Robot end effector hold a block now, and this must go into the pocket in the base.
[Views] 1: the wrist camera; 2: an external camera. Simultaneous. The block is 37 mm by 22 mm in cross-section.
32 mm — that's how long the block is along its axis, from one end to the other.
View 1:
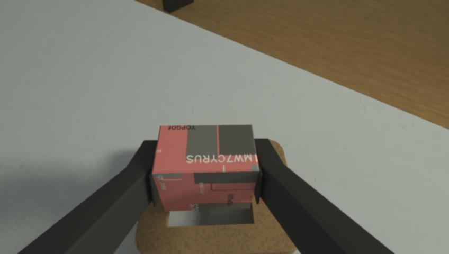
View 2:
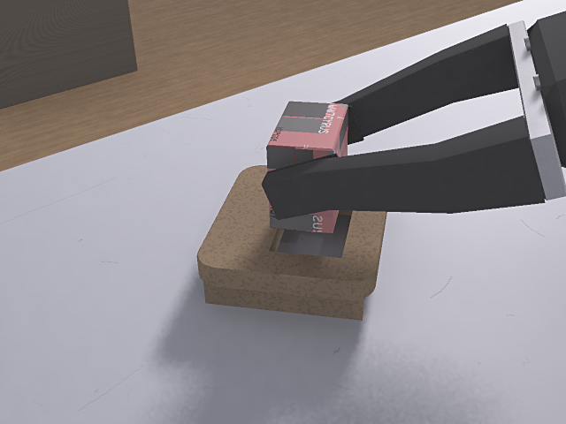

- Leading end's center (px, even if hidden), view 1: [207, 187]
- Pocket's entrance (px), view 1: [210, 199]
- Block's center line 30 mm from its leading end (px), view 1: [206, 149]
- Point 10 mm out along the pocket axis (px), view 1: [210, 189]
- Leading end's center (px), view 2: [310, 204]
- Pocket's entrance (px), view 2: [314, 223]
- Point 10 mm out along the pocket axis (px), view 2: [314, 200]
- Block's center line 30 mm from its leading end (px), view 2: [309, 129]
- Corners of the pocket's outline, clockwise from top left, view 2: [291, 193], [355, 198], [341, 258], [268, 251]
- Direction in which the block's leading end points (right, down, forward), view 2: [0.03, 0.85, 0.52]
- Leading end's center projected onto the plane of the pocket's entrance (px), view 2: [310, 224]
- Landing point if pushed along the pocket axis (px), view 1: [208, 196]
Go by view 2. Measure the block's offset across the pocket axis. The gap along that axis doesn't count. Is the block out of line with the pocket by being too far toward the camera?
Yes
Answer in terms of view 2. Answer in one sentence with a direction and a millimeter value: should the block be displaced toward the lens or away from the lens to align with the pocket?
It should be displaced 0.8 mm away from the lens.
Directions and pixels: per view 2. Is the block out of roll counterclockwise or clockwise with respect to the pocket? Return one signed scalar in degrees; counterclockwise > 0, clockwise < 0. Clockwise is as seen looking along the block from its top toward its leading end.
0.0
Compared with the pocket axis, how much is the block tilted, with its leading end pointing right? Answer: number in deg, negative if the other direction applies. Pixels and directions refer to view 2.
0.0
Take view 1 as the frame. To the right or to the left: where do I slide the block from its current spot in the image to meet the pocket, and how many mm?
To the right, 1.0 mm
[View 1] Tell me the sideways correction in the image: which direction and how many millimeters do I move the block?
Right, 1.0 mm
